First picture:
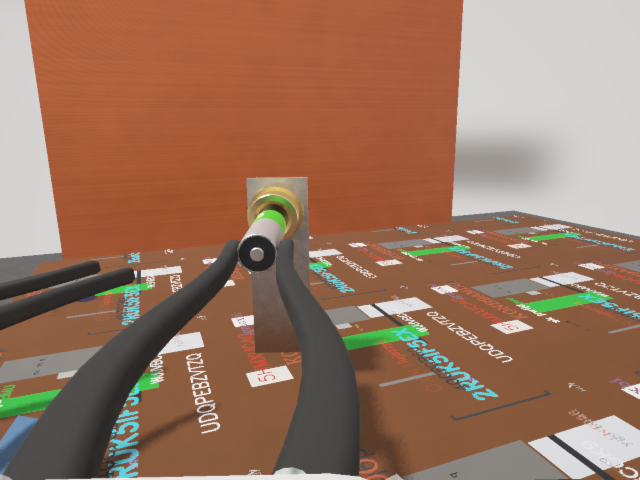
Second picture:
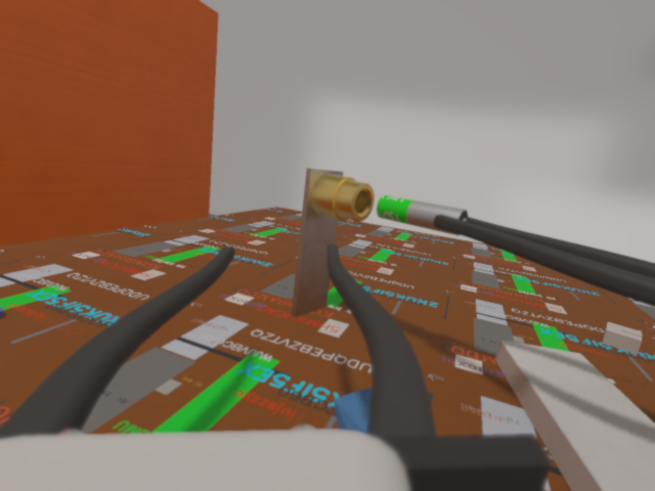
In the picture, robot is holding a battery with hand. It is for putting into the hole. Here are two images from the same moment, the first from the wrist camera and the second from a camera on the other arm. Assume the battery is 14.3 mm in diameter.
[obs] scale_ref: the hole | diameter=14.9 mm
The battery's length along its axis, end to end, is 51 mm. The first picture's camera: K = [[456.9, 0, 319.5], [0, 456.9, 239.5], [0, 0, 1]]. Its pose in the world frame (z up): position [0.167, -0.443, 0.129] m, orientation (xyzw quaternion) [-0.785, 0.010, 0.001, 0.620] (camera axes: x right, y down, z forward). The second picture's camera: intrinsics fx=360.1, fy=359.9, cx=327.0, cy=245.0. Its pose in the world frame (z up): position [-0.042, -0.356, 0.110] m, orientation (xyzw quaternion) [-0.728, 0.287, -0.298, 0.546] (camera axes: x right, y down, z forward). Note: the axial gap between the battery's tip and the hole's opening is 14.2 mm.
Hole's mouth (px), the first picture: [272, 219]
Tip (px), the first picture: [270, 225]
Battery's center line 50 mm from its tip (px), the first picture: [257, 254]
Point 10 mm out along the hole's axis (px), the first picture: [271, 223]
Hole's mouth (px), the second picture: [363, 202]
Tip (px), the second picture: [382, 206]
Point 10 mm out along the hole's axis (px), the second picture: [376, 205]
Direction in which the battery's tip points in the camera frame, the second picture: [-0.74, -0.24, 0.62]
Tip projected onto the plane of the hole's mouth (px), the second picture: [363, 202]
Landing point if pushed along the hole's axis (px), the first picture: [273, 219]
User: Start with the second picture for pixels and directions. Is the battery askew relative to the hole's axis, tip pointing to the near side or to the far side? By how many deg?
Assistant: 0°
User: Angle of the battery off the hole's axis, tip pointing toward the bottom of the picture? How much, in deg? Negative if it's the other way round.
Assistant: 0
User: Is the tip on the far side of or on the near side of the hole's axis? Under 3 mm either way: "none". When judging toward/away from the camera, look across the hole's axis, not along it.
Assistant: none
